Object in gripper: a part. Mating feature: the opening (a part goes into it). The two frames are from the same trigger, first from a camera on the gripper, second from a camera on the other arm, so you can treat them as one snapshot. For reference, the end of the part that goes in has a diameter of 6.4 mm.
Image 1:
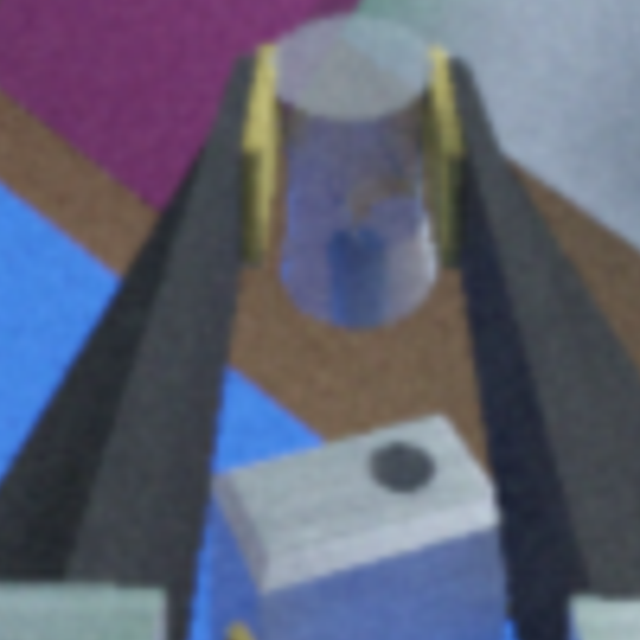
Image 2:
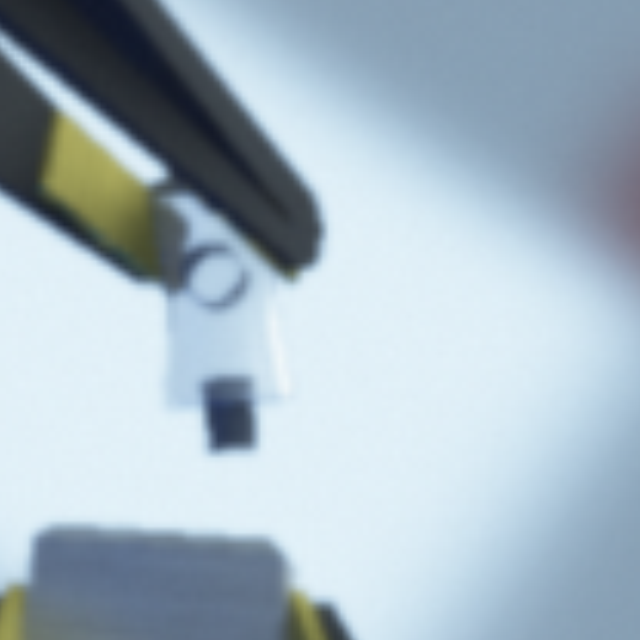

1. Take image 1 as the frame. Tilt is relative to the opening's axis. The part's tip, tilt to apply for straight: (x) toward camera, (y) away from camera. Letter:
x
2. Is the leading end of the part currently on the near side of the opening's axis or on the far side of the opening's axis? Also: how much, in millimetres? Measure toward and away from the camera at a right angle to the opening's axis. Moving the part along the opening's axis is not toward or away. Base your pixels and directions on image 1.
10 mm to the far side
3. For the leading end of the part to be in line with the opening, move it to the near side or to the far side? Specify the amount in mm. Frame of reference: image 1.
10 mm to the near side
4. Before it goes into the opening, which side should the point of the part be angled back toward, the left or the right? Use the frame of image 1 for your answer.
It should be angled back toward the left.
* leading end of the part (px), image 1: [360, 308]
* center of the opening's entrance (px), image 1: [401, 467]
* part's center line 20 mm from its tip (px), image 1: [354, 164]
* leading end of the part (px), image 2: [233, 452]
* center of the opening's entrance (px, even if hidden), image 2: [216, 540]
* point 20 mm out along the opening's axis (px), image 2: [230, 362]
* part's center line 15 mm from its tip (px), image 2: [223, 327]
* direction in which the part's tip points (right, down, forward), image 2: [0.07, 0.99, -0.08]
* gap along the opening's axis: 12 mm
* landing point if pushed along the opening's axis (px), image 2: [225, 550]
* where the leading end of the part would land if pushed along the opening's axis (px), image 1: [356, 400]
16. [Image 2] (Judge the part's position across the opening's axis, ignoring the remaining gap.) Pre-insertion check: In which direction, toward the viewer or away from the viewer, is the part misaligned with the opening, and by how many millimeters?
Away from the viewer, 11 mm
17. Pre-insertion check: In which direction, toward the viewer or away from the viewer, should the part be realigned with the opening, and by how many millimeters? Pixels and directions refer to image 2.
Toward the viewer, 11 mm
